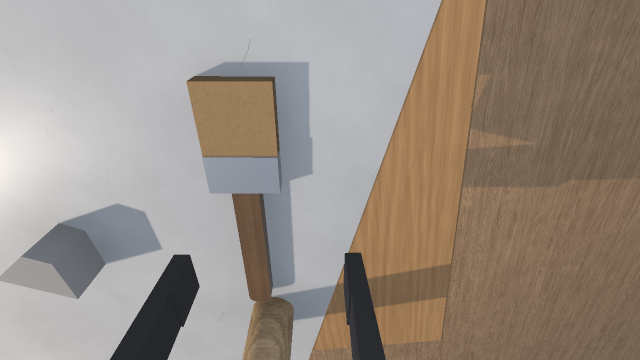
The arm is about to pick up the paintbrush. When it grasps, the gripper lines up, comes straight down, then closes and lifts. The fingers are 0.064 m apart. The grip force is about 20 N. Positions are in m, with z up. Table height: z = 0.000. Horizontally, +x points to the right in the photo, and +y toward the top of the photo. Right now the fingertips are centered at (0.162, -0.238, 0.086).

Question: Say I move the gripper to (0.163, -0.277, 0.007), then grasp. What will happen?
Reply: A finger hits the paintbrush on the way in.

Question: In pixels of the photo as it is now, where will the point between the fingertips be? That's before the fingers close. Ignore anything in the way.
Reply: (290, 223)

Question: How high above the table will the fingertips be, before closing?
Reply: 0.007 m

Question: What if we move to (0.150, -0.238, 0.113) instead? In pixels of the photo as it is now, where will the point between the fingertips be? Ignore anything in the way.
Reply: (225, 327)

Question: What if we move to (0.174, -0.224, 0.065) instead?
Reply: (297, 214)

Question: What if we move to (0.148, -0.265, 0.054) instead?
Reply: (256, 261)

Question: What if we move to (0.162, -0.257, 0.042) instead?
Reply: (282, 235)

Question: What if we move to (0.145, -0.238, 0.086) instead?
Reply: (228, 270)

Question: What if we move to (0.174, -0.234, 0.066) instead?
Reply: (299, 232)
